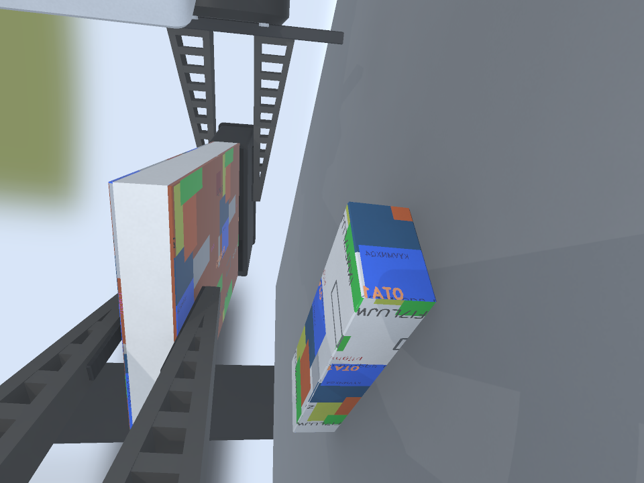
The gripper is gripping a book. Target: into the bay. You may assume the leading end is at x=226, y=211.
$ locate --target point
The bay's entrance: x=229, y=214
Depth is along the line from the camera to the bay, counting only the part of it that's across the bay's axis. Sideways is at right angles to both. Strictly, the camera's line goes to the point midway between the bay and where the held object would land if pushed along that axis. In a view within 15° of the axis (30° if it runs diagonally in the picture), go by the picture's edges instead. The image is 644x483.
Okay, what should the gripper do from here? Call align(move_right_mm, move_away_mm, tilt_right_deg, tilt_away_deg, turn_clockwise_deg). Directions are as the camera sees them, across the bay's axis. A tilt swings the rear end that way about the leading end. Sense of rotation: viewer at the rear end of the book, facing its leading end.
align(2.1, 4.1, 3, 8, 0)
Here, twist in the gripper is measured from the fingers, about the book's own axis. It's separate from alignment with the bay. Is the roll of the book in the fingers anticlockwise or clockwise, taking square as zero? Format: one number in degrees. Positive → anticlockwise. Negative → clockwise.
0
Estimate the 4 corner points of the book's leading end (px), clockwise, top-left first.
x=213, y=141, x=239, y=143, x=237, y=275, x=214, y=274
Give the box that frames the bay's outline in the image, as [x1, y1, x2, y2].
[213, 148, 242, 272]
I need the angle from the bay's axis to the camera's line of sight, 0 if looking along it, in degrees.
25
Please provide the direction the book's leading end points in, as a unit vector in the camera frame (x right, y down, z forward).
[-0.09, -0.31, 0.95]
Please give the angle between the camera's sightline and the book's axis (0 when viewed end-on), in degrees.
16
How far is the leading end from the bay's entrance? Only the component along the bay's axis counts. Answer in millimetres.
6 mm
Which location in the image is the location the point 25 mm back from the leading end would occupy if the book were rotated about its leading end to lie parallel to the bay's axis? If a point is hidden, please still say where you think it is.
x=219, y=231
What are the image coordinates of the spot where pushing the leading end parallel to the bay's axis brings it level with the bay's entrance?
x=227, y=207
